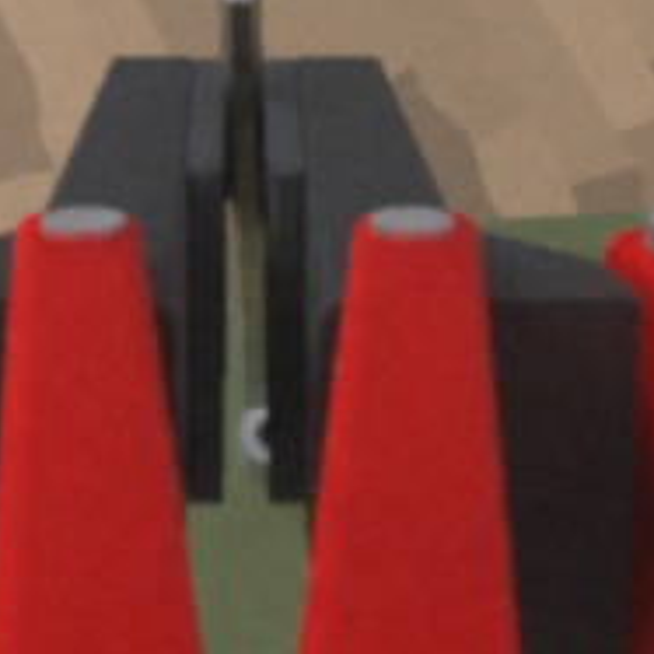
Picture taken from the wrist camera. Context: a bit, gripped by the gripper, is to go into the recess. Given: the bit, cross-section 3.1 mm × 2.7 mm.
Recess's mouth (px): [273, 432]
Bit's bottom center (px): [254, 397]
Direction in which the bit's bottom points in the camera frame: [0.02, 0.63, 0.78]
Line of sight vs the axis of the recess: 28°
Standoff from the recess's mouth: 3 mm
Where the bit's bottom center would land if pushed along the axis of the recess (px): [254, 415]
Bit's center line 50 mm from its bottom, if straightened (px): [258, 56]
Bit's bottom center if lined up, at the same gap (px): [273, 415]
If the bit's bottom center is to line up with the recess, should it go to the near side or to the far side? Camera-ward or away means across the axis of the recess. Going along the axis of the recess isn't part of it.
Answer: Near side
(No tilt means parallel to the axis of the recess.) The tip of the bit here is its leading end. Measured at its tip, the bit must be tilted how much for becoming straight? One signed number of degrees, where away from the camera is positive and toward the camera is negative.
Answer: +5°
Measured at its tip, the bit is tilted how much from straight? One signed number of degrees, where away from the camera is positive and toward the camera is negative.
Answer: -5°
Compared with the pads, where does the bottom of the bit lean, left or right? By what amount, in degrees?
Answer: Right, 1°
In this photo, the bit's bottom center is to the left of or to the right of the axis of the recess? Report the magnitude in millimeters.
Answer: Left, 2 mm
